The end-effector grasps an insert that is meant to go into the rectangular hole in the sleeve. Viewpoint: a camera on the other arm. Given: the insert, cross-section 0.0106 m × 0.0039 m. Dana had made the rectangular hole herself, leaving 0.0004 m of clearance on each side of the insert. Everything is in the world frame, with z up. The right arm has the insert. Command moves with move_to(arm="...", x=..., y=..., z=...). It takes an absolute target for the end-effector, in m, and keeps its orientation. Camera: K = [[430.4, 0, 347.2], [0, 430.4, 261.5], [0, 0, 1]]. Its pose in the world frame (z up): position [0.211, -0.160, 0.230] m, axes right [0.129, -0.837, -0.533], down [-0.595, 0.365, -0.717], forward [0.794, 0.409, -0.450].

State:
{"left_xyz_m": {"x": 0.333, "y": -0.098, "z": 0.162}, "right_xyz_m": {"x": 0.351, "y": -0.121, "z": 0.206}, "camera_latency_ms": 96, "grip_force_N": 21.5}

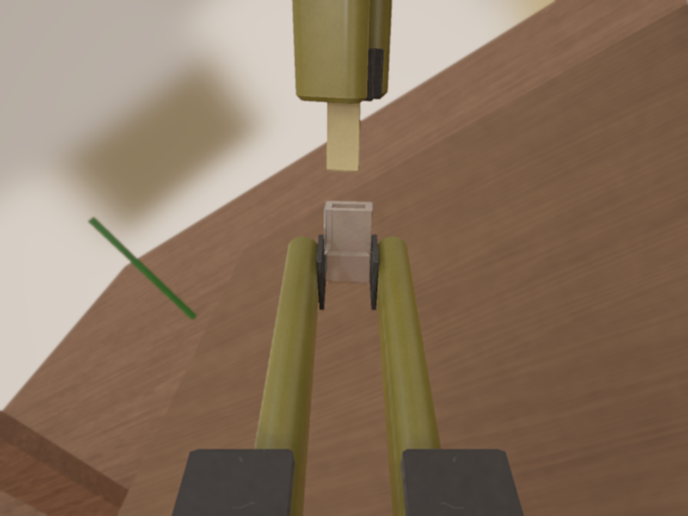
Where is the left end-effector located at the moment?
{"x": 0.333, "y": -0.098, "z": 0.162}

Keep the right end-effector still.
move_to(arm="right", x=0.351, y=-0.121, z=0.206)
